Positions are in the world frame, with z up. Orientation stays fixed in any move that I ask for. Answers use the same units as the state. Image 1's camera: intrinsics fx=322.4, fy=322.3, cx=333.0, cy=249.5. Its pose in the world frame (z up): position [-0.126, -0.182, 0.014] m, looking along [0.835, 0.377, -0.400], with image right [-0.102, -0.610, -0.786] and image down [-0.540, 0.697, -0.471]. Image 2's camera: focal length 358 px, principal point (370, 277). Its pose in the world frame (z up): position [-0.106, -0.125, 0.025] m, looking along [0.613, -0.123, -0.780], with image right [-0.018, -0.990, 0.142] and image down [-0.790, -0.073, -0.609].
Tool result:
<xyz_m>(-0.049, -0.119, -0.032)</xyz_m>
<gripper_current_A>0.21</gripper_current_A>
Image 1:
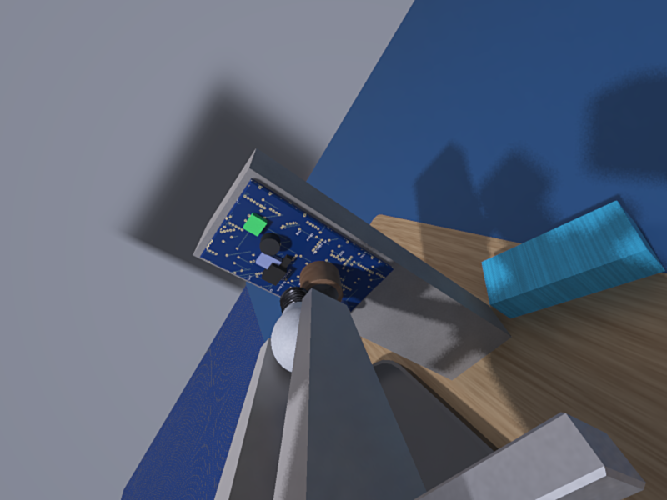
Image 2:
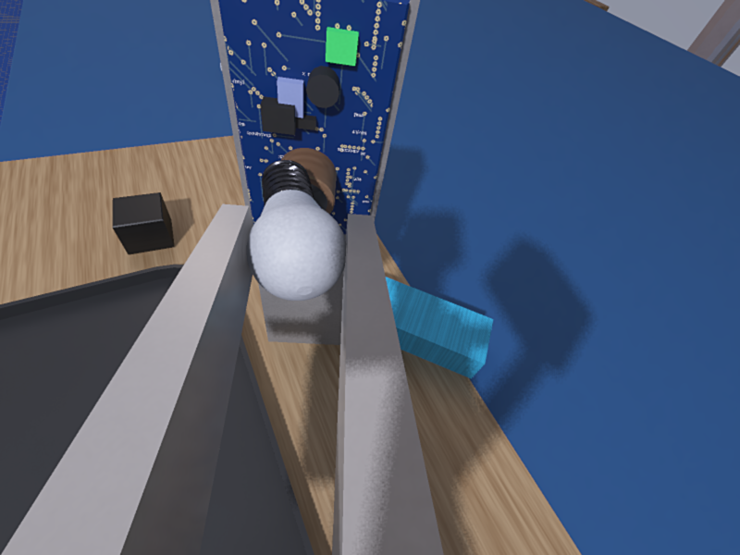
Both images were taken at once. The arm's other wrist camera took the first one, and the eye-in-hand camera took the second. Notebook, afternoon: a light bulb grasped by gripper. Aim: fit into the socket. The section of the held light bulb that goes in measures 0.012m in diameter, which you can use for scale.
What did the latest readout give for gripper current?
0.21 A
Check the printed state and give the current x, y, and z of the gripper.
(-0.049, -0.119, -0.032)
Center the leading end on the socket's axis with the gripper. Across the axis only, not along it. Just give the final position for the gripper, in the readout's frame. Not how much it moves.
(-0.049, -0.123, -0.042)
